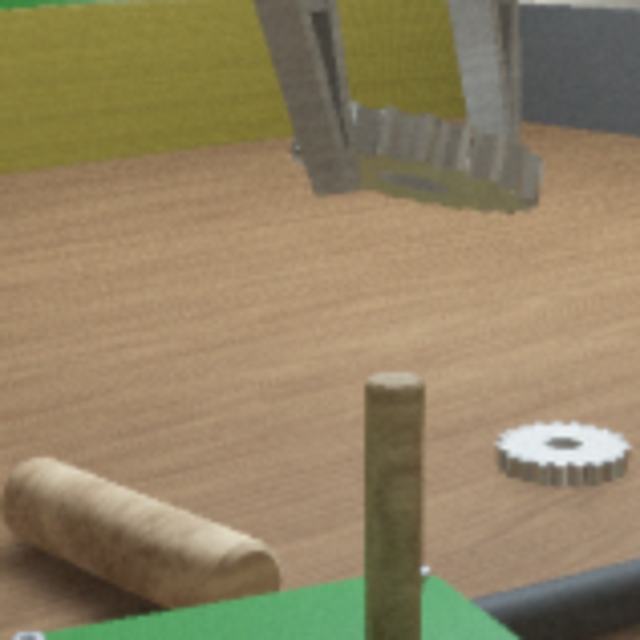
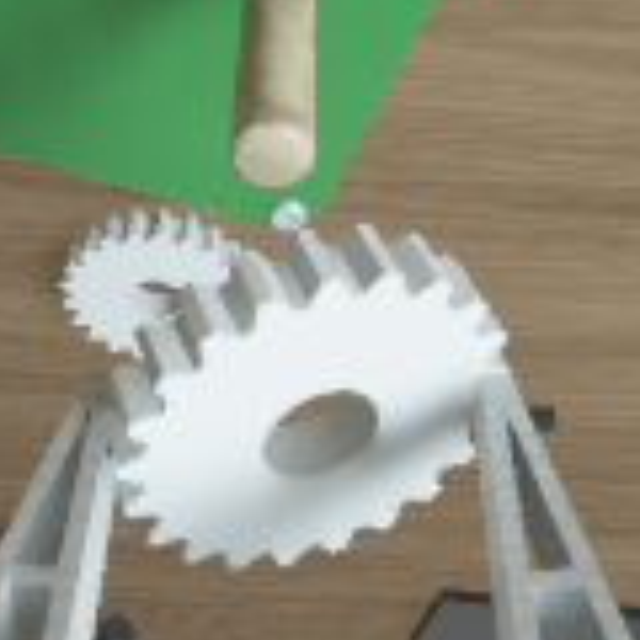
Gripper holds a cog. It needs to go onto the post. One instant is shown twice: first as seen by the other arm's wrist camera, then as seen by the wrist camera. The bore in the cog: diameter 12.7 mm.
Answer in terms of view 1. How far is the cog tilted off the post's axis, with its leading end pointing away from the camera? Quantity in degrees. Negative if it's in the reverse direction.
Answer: -19
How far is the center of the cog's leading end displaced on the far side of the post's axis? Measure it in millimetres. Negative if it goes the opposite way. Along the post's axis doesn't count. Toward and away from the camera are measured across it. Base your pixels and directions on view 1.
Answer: 1.9
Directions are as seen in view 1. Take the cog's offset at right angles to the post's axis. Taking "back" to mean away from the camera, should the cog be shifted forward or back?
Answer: forward
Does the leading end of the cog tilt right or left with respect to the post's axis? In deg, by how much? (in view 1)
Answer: 12 degrees left
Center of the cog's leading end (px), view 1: (413, 182)
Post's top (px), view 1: (394, 379)
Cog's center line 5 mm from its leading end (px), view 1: (418, 153)
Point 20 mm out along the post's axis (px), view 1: (394, 264)
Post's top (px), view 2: (270, 160)
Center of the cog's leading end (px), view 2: (295, 384)
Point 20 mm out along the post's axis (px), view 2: (265, 282)
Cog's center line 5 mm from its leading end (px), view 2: (312, 417)
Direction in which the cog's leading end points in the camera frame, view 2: [-0.37, -0.53, 0.76]
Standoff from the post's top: 33.6 mm
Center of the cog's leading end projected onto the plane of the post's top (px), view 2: (299, 166)
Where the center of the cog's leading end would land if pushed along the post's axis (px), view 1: (412, 376)
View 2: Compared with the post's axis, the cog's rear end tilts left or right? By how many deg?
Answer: 21 degrees right
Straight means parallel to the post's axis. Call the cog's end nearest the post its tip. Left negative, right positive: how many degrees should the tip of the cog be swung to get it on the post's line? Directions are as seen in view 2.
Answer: 21°
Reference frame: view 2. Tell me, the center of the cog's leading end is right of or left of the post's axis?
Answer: Right
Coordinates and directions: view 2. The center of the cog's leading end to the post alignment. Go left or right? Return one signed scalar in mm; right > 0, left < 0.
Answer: -3.5
